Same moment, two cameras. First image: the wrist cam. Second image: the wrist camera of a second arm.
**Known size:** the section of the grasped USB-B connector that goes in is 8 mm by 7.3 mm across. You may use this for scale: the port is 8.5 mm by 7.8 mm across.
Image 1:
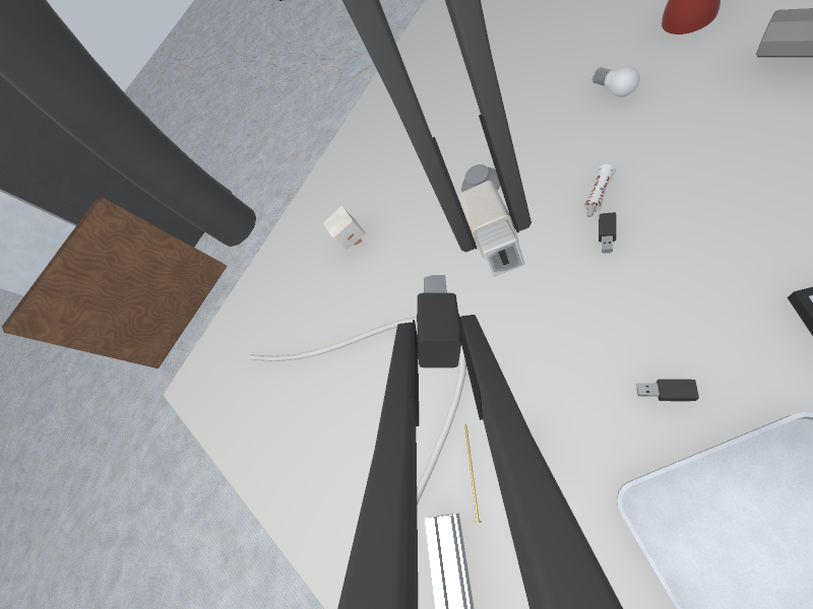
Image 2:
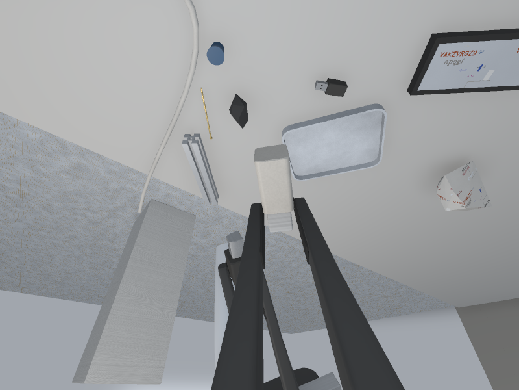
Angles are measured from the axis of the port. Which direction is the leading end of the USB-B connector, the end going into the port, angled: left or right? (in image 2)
right
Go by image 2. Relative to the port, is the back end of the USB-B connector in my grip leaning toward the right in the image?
No
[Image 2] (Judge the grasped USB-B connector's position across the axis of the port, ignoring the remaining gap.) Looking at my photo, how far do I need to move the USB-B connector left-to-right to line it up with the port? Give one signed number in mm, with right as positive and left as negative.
+26 mm
